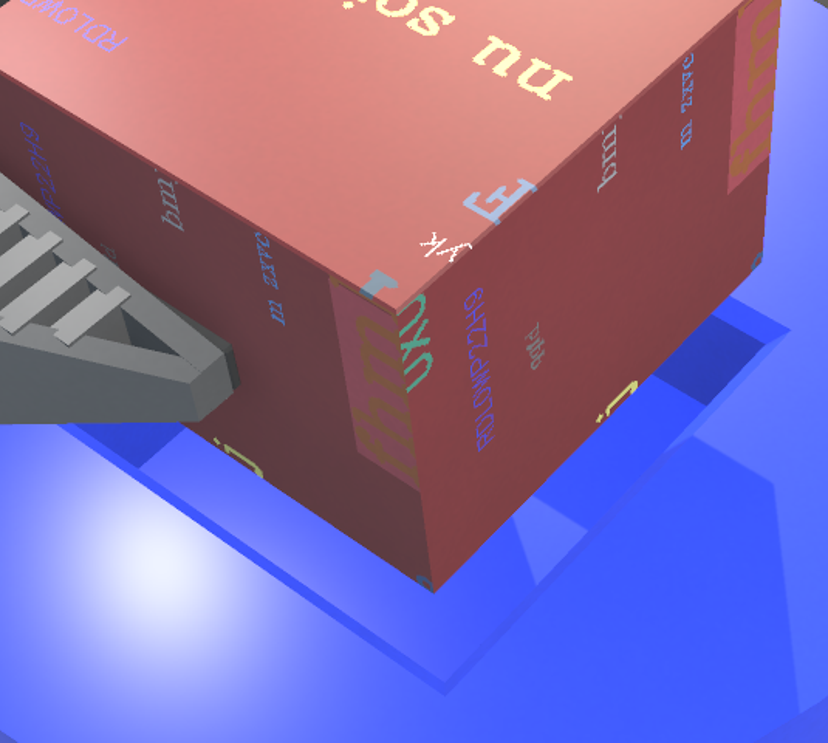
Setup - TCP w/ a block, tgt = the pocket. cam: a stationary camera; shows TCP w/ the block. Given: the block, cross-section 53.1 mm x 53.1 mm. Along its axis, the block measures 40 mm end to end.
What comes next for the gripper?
It's lined up and straight, so guide it straight in.
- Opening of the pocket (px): (417, 368)
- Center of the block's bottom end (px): (409, 298)
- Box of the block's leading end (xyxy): [46, 62, 762, 595]
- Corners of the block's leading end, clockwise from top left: (46, 334), (389, 62), (762, 263), (434, 595)
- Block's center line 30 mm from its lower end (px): (382, 83)
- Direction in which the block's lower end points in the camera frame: [0.01, 0.64, 0.77]
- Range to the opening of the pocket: 22.1 cm
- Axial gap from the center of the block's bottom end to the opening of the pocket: 12 mm
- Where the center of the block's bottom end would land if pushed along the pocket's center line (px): (418, 369)
